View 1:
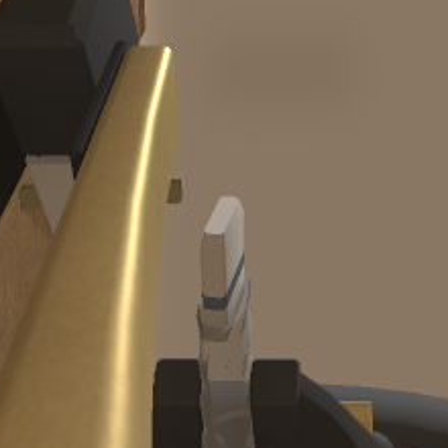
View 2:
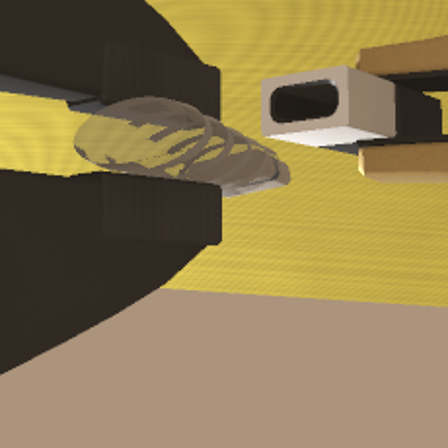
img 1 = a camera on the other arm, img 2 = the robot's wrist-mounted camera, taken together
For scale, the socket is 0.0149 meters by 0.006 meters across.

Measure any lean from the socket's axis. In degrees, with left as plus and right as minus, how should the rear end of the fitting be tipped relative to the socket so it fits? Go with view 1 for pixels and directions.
-7°
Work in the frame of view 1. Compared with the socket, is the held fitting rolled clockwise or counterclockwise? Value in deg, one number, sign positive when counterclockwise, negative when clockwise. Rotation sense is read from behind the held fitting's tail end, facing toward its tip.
10
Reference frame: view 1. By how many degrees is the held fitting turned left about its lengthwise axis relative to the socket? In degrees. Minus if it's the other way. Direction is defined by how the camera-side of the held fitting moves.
10
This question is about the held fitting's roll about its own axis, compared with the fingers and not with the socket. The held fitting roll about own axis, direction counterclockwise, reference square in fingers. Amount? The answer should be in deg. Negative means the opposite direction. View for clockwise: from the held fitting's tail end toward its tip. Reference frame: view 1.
10
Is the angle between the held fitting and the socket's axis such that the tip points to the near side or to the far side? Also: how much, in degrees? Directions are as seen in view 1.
far side, 21°
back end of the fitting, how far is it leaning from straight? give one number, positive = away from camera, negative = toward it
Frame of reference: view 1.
-21°
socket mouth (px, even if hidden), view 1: (108,178)
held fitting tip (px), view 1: (221,214)
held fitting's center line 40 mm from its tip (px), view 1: (227,401)
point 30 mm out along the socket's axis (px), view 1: (136,277)
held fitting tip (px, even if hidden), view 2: (259,181)
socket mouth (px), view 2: (303,101)
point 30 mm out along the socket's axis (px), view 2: (202,75)
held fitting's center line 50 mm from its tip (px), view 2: (157,141)
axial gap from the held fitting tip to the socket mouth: 12.4 mm
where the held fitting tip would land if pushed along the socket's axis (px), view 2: (298,186)
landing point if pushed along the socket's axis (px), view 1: (215,170)
